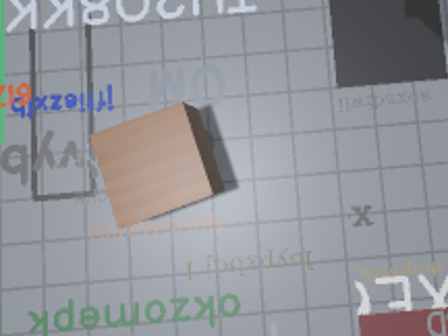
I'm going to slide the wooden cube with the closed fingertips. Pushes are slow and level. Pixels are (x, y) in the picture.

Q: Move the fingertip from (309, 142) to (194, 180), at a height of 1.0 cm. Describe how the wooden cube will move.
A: It slides, and turns clockwise by about 20° (seen from above).
